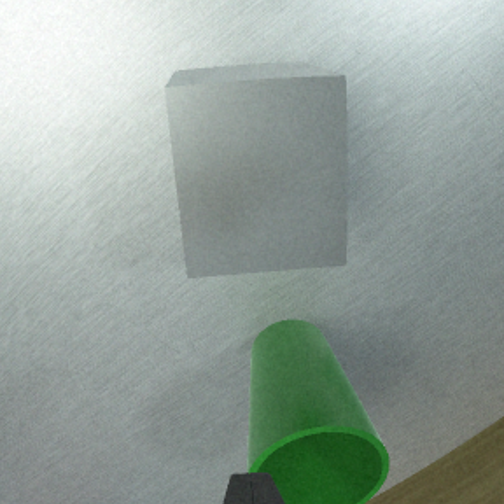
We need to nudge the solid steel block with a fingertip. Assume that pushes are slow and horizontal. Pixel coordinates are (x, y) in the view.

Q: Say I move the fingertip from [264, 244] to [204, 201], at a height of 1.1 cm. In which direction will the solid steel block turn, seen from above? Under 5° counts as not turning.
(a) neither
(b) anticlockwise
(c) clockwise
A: c
